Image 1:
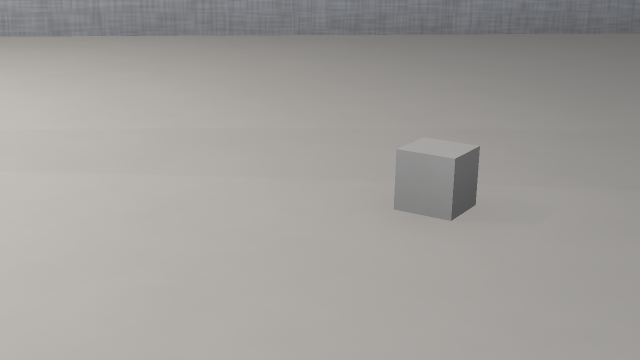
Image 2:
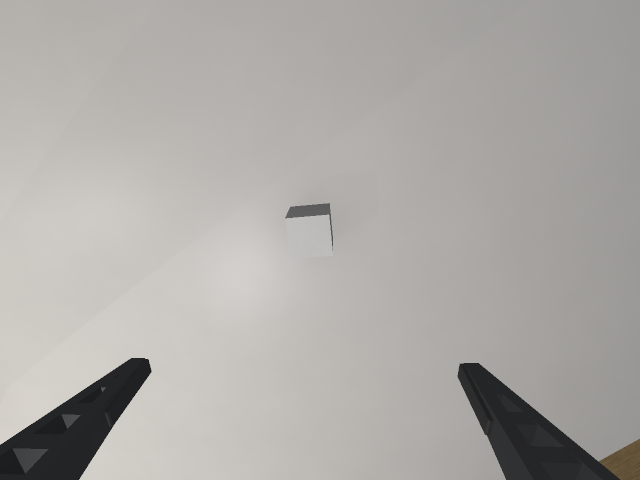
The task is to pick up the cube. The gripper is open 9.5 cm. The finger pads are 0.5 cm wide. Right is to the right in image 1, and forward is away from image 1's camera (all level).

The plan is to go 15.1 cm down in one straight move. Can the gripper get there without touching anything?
Yes
